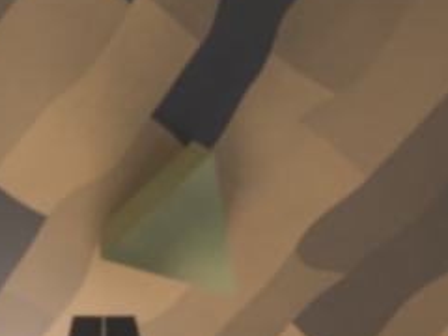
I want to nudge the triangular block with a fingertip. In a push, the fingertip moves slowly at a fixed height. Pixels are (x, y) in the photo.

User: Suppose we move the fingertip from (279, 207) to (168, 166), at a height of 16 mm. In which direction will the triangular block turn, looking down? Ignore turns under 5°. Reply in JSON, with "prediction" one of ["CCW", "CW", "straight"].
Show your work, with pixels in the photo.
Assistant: In the photo, it goes mostly left.
The center of mass is at (175, 223).
The push's line passes above the center of mass.
Pushing left, above the center of mass, turns it counterclockwise.
Answer: {"prediction": "CCW"}
